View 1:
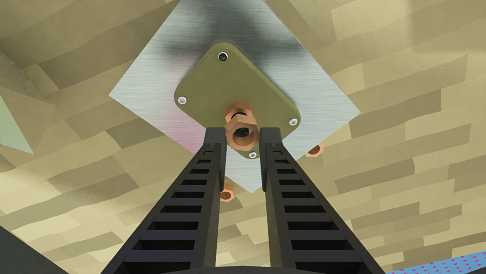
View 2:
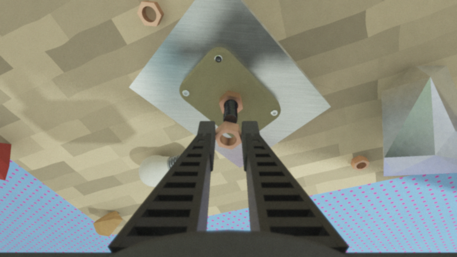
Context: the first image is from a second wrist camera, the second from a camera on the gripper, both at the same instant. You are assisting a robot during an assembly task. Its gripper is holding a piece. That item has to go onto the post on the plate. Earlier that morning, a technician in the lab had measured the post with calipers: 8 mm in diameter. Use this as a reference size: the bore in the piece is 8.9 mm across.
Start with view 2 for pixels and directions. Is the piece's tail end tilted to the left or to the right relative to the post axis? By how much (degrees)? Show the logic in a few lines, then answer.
Leading end at (229, 131)
10 mm back along its center line: (227, 143)
If it were straight, that would be at (228, 143)
The difference has a component of 0.9 px to the left
At about 1.95 px/mm, that's 0.9 / 1.95 = 0.5 mm
Its tail end leans asin(0.5 / 10) = 3° that way, so its leading end points to the right
Answer: Left, 3 degrees
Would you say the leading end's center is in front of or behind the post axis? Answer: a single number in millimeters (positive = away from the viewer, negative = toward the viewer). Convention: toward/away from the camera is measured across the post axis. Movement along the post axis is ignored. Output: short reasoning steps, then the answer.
View 2: leading end at (229, 131), post at (230, 120)
View 1: leading end at (242, 128), post at (240, 138)
Let g be the gap along the axis, d the offset away from view 2's camera, and s the offset to the right in view 2
s ≈ -0.4 mm
In view 2 it looks 6.1 mm out along the axis: 0.56 g + 0.83 d = 6.1
In view 1 it looks -4.2 mm out along the axis: 0.56 g - 0.82 d - 0.05 s = -4.2
Solving: g = 1.6 mm, d = 6.3 mm
Answer: 6.3
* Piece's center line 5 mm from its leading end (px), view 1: (243, 134)
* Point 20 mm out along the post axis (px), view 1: (241, 168)
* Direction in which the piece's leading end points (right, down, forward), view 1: [-0.08, -0.53, 0.84]
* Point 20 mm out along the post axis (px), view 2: (229, 144)
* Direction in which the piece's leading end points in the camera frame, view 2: [0.08, -0.61, 0.79]
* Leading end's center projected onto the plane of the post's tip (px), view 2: (229, 129)
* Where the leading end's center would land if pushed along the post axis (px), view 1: (242, 126)
